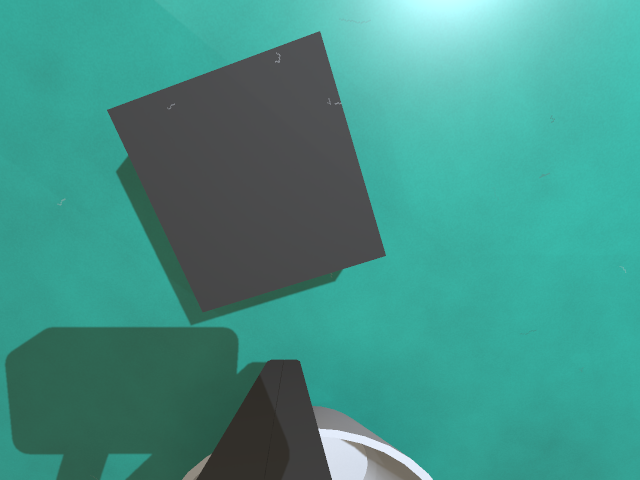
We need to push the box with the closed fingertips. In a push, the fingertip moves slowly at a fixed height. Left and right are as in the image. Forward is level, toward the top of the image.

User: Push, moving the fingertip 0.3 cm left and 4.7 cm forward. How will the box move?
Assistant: It slides along with almost no turn.

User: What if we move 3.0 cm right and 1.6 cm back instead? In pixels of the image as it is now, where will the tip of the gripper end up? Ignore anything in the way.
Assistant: (360, 398)

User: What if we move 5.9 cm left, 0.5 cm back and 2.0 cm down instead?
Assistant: (155, 346)
